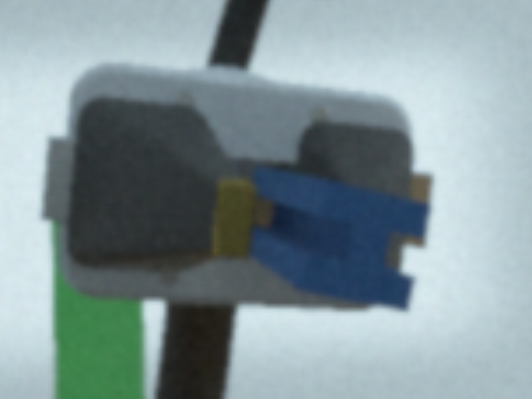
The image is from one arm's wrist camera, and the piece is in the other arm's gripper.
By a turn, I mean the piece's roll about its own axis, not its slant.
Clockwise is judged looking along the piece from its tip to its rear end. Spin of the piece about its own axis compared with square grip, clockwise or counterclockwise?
clockwise
